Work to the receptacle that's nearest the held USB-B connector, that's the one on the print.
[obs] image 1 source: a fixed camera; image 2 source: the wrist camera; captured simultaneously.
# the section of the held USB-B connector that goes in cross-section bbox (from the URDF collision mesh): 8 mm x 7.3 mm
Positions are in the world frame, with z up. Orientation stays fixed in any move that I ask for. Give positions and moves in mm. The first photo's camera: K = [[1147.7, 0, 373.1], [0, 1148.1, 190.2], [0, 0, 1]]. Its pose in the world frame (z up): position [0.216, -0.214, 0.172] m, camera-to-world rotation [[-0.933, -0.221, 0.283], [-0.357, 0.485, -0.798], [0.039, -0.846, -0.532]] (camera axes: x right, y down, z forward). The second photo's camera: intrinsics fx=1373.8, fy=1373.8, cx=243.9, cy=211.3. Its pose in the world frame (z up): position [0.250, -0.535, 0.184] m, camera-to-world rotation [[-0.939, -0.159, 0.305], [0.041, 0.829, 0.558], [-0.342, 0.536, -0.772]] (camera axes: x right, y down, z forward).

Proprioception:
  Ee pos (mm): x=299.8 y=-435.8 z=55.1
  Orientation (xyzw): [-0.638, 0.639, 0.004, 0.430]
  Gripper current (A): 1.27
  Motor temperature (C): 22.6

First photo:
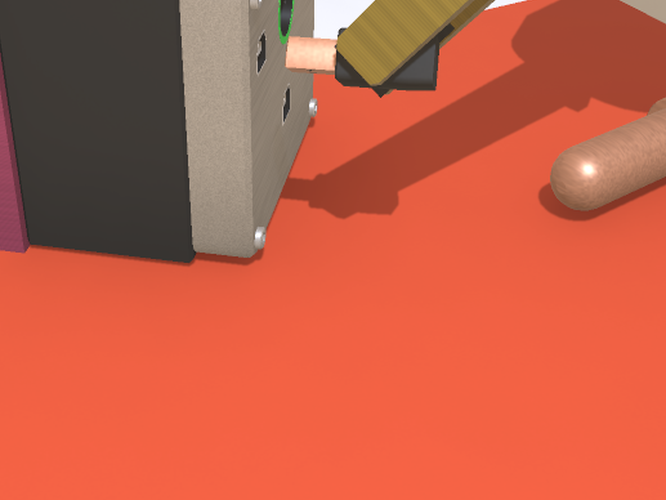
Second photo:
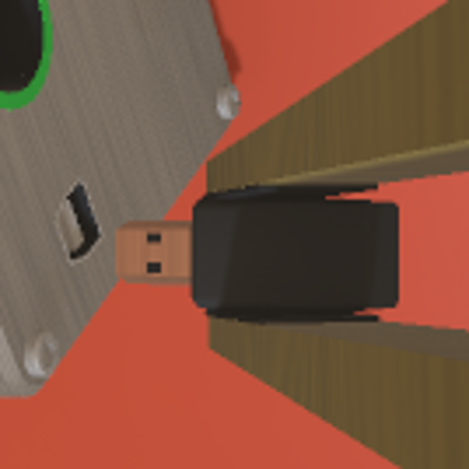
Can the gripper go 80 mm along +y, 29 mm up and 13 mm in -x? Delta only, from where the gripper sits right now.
x=-13.0 y=80.0 z=29.0
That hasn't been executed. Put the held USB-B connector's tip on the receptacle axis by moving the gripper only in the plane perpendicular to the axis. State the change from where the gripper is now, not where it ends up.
x=0.7 y=-3.3 z=-1.6
